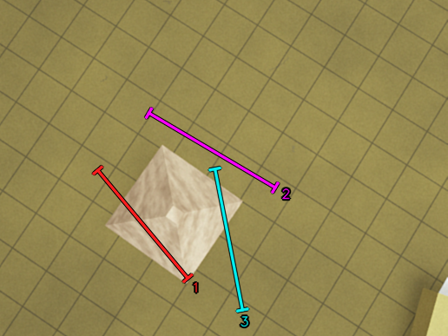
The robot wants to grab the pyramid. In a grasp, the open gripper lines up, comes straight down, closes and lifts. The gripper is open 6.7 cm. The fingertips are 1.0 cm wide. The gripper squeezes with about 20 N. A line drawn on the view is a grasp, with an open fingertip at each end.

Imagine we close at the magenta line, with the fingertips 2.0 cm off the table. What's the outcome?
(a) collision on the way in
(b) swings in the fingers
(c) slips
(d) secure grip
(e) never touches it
e
